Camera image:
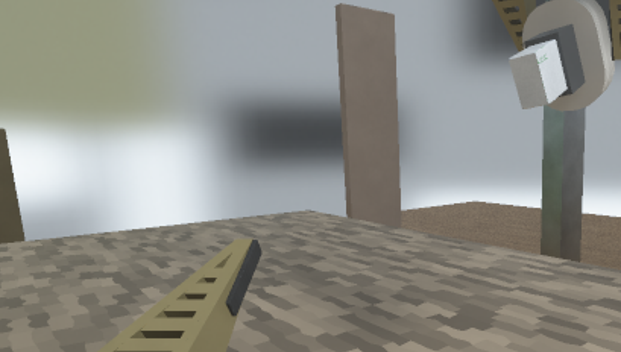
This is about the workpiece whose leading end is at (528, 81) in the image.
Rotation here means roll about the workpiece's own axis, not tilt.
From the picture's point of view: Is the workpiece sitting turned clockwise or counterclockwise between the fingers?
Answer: counterclockwise

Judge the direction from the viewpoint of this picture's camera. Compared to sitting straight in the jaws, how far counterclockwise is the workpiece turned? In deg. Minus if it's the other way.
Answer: 8

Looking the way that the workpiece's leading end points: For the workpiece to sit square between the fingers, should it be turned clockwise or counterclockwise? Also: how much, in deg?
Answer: 8 degrees counterclockwise

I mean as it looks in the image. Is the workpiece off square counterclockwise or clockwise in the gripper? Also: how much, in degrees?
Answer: 8 degrees counterclockwise
